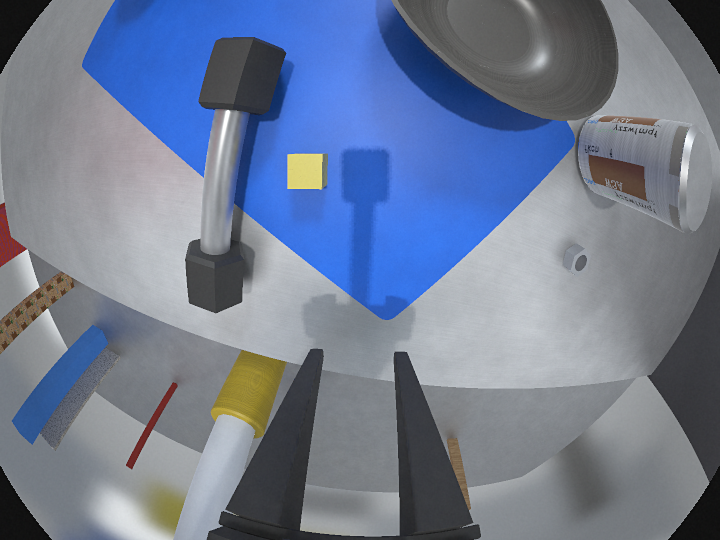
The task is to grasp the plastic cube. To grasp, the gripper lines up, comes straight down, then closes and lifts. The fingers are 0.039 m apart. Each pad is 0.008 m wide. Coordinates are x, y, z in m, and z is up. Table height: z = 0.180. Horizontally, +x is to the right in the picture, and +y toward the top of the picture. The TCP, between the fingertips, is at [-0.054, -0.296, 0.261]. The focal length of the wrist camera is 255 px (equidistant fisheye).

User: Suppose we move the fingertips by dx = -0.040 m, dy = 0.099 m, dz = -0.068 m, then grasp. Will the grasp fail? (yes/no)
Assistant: no

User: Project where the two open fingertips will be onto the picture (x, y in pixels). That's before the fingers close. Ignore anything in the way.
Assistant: [273, 159] and [330, 156]
